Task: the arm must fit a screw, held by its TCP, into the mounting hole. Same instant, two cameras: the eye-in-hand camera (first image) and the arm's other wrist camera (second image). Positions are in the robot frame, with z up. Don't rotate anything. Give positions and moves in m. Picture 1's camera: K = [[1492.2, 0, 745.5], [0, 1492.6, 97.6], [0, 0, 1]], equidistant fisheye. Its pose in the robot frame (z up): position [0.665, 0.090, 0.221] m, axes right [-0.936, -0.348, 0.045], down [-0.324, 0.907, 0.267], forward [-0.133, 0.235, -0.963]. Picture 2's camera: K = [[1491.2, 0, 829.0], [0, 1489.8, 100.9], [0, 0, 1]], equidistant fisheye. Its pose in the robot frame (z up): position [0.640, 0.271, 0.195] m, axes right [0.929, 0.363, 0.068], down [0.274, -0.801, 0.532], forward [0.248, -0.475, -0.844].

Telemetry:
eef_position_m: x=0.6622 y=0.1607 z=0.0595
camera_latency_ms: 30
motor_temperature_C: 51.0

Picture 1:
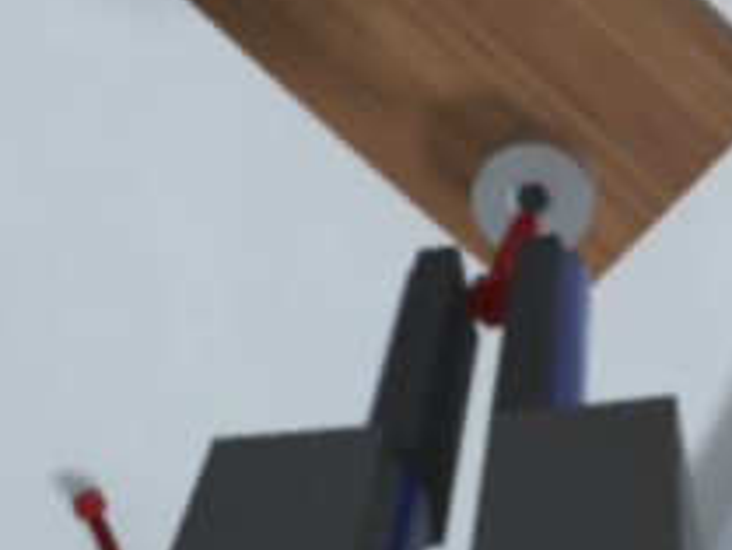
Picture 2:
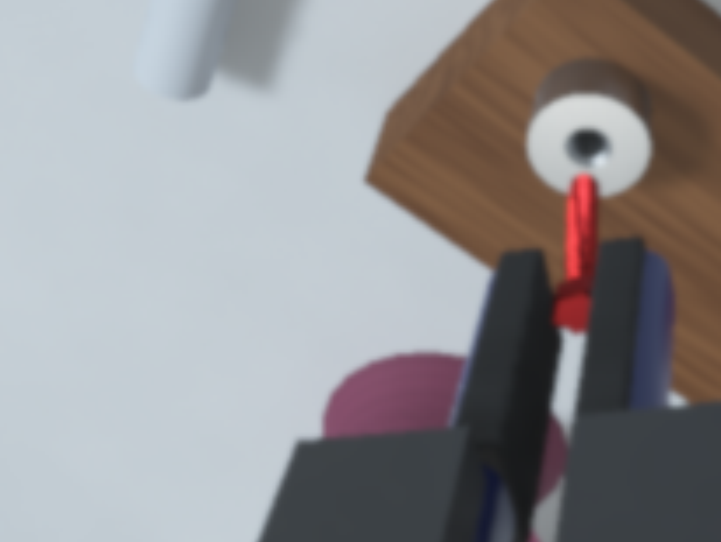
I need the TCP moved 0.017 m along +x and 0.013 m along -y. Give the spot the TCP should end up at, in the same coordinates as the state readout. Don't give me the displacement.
x=0.6792 y=0.1477 z=0.0595
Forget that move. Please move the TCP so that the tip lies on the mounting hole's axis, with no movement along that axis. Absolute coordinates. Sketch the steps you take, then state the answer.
Now at x=0.6622 y=0.1607 z=0.0595
Move by x=-0.0001 y=-0.0001 z=0.0000
x: 0.6622 - 0.0001 = 0.6621
y: 0.1607 - 0.0001 = 0.1606
z: 0.0595 + 0.0000 = 0.0595
So: x=0.6621 y=0.1606 z=0.0595
